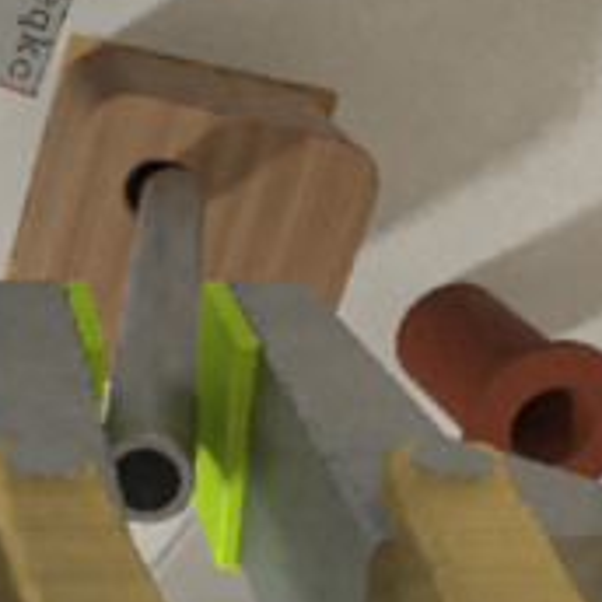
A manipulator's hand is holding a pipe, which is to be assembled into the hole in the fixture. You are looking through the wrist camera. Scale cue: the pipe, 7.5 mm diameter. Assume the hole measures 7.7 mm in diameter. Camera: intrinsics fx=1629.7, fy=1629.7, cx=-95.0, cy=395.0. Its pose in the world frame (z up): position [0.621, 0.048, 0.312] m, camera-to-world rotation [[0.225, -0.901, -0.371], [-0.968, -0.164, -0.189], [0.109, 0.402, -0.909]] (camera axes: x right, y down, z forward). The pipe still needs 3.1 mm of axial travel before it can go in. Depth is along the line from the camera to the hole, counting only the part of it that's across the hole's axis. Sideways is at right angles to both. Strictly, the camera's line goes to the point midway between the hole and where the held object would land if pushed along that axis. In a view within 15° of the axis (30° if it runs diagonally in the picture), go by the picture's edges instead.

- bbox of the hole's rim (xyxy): [126, 159, 189, 221]

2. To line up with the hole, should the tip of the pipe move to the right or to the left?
left

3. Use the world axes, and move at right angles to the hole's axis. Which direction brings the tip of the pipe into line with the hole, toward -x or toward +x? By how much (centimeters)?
-x, 0.01 cm

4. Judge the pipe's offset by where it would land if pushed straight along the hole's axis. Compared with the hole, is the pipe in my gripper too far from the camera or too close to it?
It's too far from the camera.

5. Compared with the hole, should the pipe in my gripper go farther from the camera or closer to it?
It should go closer to the camera.

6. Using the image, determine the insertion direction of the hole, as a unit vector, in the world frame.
[0.00, -0.11, -0.99]
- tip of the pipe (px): x=172, y=199
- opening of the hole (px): x=157, y=190

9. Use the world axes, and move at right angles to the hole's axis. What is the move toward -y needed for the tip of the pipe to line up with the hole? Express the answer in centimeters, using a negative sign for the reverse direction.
-0.14
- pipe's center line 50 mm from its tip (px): x=158, y=342

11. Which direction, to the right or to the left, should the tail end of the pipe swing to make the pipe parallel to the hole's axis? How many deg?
right, 9°

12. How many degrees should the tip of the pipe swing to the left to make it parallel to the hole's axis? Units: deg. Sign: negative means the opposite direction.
9

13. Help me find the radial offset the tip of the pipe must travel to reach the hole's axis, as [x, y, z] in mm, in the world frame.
[-0.1, 1.4, -0.2]
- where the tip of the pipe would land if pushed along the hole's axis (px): x=169, y=192
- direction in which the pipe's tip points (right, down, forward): [0.18, -0.37, 0.91]

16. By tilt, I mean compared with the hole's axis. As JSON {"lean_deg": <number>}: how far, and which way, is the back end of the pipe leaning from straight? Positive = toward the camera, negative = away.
{"lean_deg": 5}
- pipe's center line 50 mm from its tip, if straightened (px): x=255, y=346

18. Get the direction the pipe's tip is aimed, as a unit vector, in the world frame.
[0.04, -0.28, -0.96]
